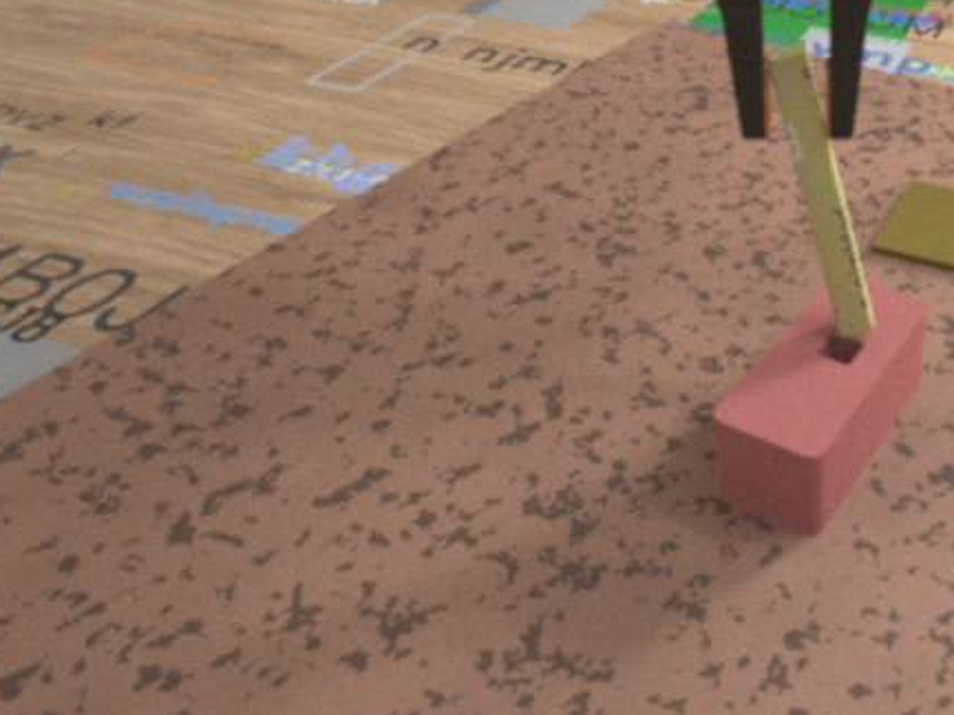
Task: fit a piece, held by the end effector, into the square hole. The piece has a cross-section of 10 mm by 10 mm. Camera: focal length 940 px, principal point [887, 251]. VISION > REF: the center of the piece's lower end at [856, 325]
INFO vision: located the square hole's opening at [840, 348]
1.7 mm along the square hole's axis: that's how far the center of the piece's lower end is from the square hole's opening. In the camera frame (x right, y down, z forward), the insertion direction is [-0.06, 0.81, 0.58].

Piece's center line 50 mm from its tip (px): [817, 173]
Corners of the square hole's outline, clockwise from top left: [832, 332], [865, 343], [848, 365], [815, 353]
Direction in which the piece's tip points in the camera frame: [0.19, 0.85, 0.49]
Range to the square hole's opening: 27.1 cm
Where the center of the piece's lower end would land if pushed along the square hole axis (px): [856, 330]
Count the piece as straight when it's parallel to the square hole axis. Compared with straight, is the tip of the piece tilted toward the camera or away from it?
The tip is tilted 5.5° toward the camera.
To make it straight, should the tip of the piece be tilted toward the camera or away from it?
The tip should be tilted 5.5° away from the camera.
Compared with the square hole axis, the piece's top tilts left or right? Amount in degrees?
Left, 14.4°
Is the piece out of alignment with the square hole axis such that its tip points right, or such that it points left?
Right
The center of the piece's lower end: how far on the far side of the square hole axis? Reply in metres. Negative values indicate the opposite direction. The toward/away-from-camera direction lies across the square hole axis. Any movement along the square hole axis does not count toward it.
0.0083
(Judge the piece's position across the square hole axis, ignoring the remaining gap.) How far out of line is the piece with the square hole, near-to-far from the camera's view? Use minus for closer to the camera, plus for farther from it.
+8.3 mm
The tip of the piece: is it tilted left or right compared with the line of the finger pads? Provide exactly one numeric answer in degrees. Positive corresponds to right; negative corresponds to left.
12.8
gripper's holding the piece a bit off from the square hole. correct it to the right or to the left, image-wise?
to the left
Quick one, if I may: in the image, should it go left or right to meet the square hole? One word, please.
left
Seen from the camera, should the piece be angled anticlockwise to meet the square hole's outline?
No
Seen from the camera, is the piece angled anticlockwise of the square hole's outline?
Yes
